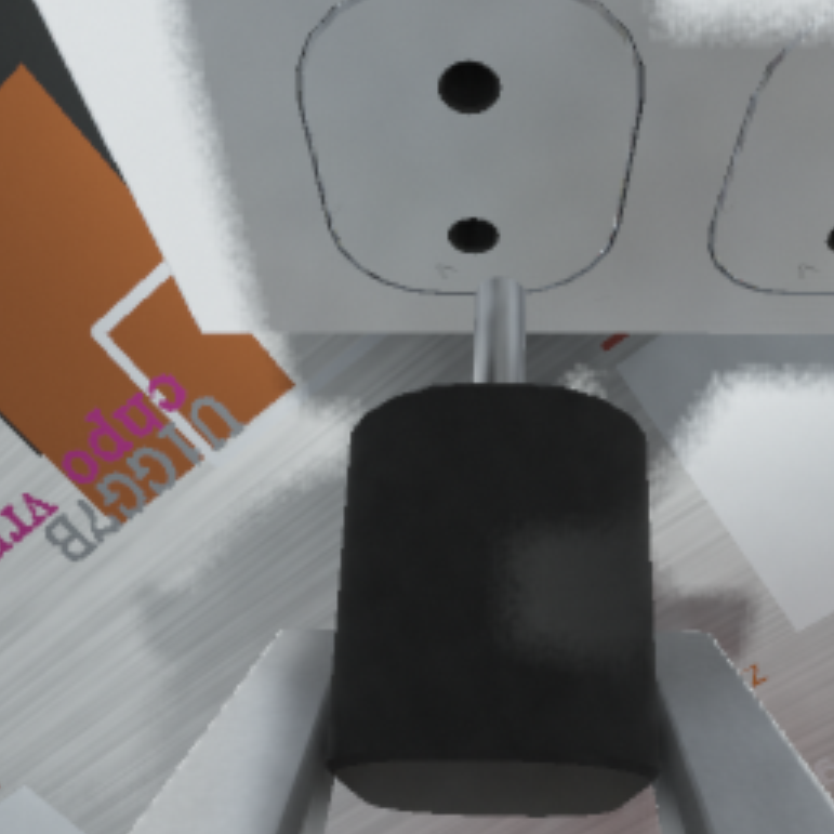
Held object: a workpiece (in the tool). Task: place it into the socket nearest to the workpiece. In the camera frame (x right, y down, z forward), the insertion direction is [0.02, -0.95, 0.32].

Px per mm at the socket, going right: 10.1
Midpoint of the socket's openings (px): (471, 169)
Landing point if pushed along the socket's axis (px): (501, 206)

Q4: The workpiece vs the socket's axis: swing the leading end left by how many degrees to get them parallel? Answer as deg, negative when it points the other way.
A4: 0.4
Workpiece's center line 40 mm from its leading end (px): (491, 760)

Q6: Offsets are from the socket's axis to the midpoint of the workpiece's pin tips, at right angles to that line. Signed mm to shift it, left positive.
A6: 3.1 mm

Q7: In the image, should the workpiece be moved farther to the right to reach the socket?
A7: No
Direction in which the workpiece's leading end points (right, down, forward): [0.03, -0.95, 0.32]
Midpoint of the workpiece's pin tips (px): (499, 350)

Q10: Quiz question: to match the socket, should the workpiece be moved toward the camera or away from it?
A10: Toward it

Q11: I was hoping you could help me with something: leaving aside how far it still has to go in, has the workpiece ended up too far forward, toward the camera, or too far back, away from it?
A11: back
